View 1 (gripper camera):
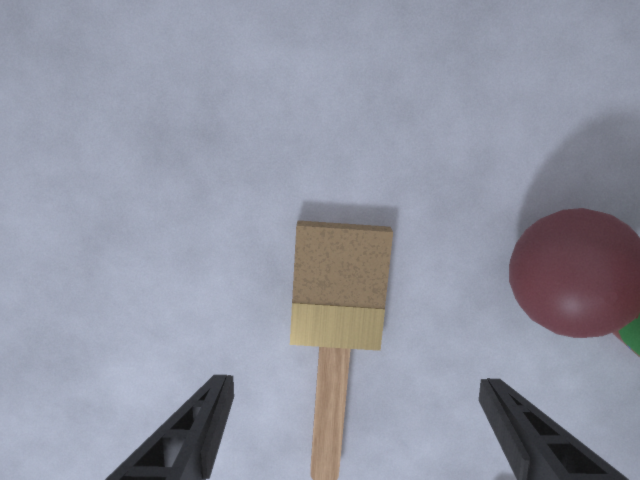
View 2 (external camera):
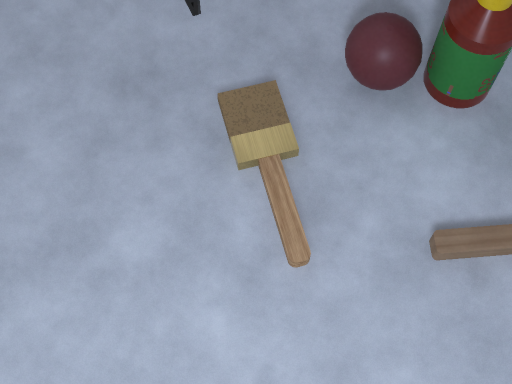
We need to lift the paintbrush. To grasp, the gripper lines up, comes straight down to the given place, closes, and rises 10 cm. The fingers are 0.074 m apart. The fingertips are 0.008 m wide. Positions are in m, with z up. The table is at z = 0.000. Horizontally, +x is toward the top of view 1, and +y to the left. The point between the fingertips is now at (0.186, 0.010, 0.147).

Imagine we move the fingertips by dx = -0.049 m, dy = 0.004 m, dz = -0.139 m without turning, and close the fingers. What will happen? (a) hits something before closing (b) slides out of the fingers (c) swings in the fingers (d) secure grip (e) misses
d

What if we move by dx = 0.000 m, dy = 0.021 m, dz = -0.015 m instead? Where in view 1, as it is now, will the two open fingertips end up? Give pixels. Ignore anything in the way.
(178, 360) and (402, 364)

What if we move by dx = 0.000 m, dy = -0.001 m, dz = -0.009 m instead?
(242, 370) and (475, 374)

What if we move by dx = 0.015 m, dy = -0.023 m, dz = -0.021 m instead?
(311, 312) and (535, 315)

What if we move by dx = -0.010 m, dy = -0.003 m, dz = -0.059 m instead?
(266, 328) and (444, 331)

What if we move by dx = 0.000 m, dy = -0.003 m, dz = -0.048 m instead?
(261, 318) and (451, 320)

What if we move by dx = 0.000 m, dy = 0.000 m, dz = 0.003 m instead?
(232, 391) and (481, 394)

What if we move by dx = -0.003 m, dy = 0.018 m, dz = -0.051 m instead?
(210, 321) and (396, 323)

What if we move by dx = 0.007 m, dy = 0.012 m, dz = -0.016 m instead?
(205, 341) and (430, 344)
